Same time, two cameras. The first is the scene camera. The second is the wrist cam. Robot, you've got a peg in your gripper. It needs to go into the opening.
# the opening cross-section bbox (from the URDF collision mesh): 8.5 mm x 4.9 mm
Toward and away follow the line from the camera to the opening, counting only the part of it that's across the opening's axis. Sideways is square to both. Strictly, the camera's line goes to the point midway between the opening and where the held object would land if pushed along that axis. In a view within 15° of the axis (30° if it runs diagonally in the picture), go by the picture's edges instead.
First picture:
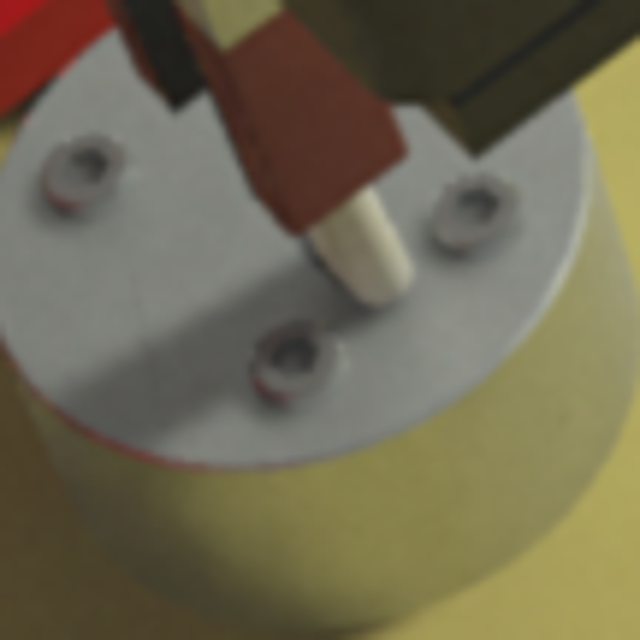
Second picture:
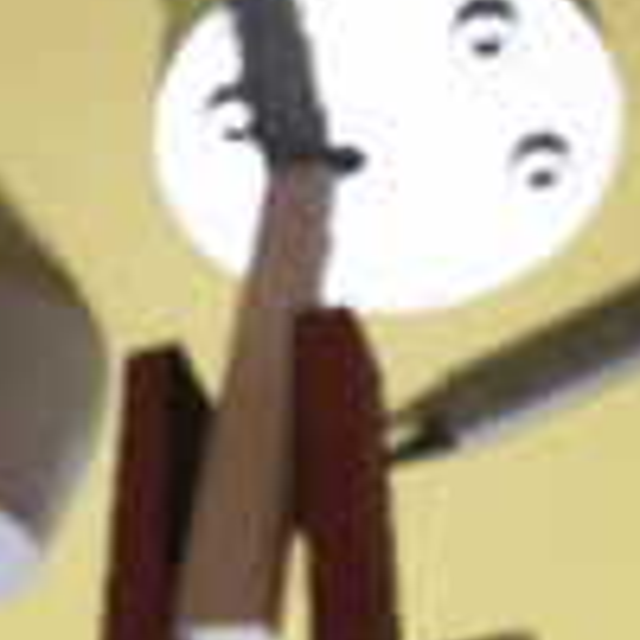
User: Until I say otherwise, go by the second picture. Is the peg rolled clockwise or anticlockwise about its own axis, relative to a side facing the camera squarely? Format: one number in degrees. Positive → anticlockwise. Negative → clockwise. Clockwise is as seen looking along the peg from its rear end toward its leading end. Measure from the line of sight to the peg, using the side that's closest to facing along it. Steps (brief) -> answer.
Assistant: Across its leading end, its midline runs from (260, 194) to (339, 178)
Square to the camera, that would run from (258, 180) to (341, 193)
So it's rolled about 25° anticlockwise
Final answer: 25
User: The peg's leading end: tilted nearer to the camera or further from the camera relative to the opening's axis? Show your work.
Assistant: If it were straight, the peg would be seen about 40° from end-on
It's seen about 36° from end-on
Its rear end leans 40 - 36 = 4° nearer to the camera, so its leading end points further from the camera
Final answer: further
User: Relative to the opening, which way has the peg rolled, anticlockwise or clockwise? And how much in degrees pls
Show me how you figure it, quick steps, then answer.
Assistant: Across its leading end, its midline runs from (260, 194) to (339, 178)
Matched to the opening, that would run from (261, 197) to (338, 176)
So it's rolled about 4° clockwise
Final answer: 4° clockwise
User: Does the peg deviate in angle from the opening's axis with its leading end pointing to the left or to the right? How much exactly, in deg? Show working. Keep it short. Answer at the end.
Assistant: Leading end at (300, 186)
50 mm back along its center line: (234, 581)
If it were straight, that would be at (315, 613)
The difference has a component of 78.4 px to the left
At about 13.55 px/mm, that's 78.4 / 13.55 = 5.8 mm
Its rear end leans asin(5.8 / 50) = 7° that way, so its leading end points to the right
Final answer: 7° right
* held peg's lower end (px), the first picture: (366, 259)
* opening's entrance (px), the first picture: (345, 248)
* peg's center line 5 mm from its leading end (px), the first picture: (349, 230)
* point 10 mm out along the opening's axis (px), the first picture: (316, 172)
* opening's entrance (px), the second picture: (329, 166)
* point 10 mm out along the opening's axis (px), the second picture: (333, 234)
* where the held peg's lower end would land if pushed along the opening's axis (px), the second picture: (299, 175)
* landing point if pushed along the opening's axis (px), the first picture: (370, 272)
